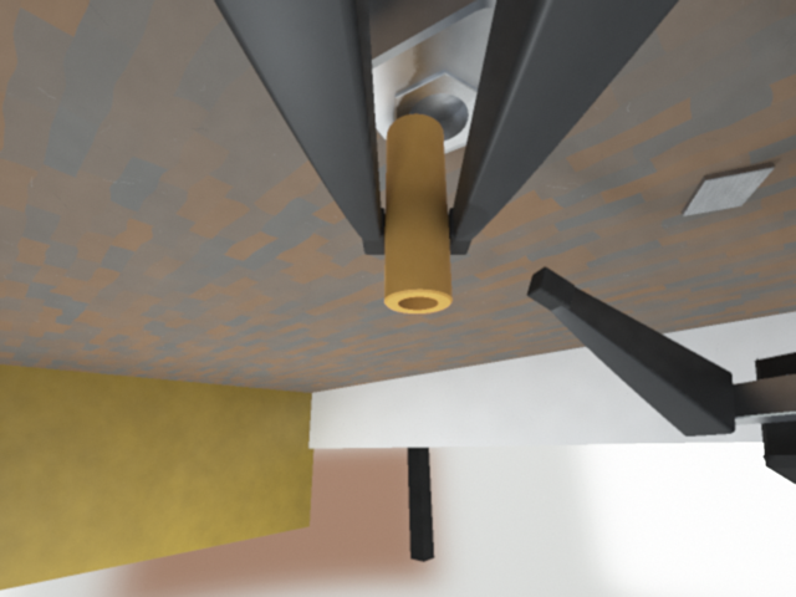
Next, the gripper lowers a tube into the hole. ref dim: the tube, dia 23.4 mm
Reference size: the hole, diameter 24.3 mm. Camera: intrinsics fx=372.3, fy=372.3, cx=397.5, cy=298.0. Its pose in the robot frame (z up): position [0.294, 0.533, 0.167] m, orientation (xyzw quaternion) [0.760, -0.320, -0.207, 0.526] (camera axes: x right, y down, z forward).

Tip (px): [414, 137]
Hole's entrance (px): [438, 119]
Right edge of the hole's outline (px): [468, 116]
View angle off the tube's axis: 47°
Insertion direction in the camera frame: [-0.02, -0.93, 0.36]
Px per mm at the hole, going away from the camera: 2.0
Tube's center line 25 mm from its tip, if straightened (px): [417, 187]
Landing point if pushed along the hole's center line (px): [414, 128]
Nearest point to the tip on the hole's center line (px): [438, 127]
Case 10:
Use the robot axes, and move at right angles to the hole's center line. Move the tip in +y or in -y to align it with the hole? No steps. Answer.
-y
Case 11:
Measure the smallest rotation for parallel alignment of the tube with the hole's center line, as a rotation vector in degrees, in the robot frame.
[0, 2, 0]
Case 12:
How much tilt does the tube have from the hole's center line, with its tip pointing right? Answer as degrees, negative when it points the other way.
1
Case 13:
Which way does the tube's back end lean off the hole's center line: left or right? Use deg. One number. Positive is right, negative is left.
-1
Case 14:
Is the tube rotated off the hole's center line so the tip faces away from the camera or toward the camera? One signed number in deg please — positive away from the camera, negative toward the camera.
-1
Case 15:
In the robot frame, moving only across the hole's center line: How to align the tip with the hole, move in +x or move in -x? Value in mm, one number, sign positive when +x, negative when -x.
9.8
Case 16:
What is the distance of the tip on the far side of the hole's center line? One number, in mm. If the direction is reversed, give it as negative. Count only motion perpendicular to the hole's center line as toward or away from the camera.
3.4
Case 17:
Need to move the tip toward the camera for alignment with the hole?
Yes
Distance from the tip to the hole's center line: 10.4 mm
